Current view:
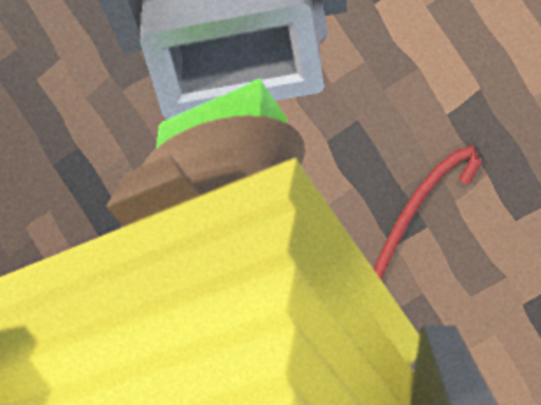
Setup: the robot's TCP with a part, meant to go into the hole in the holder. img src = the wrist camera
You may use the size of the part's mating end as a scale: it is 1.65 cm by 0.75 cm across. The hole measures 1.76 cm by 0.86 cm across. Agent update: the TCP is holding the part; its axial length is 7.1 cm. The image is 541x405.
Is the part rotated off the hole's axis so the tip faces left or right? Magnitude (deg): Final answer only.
3 degrees right
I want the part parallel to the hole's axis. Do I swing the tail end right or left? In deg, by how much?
3 degrees right
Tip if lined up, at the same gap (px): (234, 108)
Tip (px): (223, 118)
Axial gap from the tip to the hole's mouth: 10.2 mm
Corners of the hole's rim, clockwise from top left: (168, 51), (288, 28), (297, 77), (181, 98)
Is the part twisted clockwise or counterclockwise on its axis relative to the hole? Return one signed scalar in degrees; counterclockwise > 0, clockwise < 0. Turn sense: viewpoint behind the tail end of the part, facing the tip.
19
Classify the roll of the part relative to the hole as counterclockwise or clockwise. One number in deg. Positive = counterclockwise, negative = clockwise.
19
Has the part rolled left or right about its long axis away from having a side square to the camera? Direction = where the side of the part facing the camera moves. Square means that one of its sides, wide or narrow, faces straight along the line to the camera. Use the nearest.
Left
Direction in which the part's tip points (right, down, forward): [0.08, -0.76, 0.64]
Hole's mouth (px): (233, 64)
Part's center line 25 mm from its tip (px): (213, 244)
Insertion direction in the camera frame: [0.02, -0.76, 0.65]
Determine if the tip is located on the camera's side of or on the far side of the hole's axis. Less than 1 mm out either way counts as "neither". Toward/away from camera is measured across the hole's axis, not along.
Far side
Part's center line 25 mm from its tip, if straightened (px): (224, 243)
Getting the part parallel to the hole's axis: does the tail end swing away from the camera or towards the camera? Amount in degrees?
0 degrees
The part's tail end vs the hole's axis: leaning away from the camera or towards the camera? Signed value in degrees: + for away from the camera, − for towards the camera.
0
